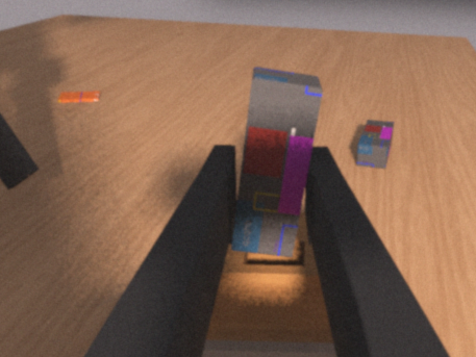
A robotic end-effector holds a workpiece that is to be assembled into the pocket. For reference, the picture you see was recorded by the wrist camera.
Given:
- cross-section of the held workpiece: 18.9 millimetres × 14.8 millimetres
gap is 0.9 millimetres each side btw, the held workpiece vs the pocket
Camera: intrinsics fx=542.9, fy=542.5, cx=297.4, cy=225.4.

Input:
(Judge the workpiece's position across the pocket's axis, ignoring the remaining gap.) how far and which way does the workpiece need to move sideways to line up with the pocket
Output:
4.3 mm right

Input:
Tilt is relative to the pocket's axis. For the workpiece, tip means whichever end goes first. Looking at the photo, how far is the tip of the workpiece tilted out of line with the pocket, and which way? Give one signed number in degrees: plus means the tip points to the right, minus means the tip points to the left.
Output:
-8°

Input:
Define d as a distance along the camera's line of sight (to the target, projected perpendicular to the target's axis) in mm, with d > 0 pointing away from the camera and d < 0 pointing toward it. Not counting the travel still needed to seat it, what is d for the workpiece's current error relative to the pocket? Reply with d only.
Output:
-10.7
